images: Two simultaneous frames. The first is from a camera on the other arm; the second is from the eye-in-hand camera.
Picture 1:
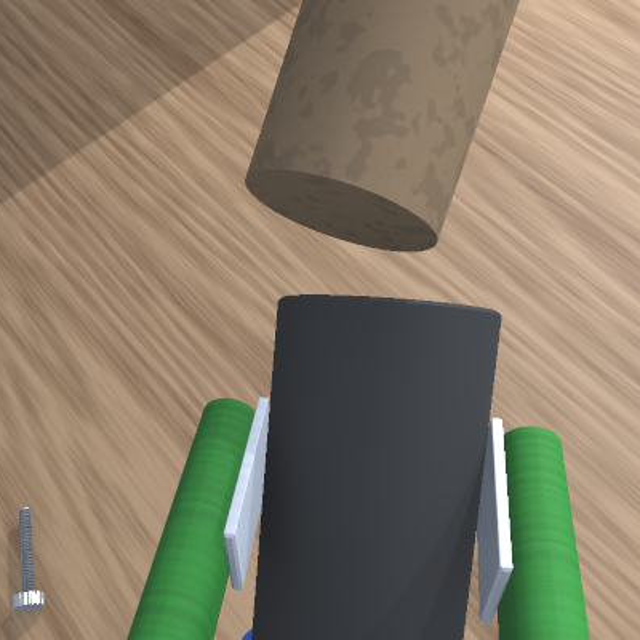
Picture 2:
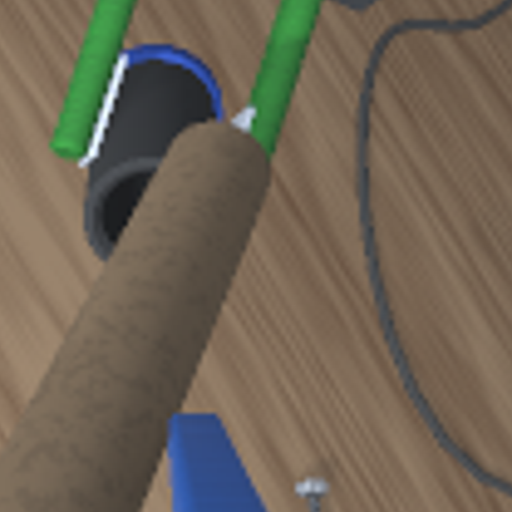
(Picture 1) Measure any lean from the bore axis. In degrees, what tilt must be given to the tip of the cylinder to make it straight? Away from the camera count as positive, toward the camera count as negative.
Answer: +5°
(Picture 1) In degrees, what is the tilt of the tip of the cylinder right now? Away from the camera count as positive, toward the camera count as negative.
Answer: -5°
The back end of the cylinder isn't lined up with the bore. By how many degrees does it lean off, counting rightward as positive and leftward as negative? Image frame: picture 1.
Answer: +13°
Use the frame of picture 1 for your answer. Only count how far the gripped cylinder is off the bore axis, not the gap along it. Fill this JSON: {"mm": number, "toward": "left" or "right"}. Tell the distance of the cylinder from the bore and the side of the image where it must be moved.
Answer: {"mm": 5.5, "toward": "right"}
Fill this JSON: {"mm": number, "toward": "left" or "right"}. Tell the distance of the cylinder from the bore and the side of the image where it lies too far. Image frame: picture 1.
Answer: {"mm": 5.5, "toward": "left"}
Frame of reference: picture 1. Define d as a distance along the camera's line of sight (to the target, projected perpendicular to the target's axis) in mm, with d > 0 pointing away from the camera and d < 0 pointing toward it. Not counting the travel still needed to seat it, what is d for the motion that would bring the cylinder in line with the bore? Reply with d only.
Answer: 16.2
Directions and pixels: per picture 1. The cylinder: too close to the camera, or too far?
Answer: Too close
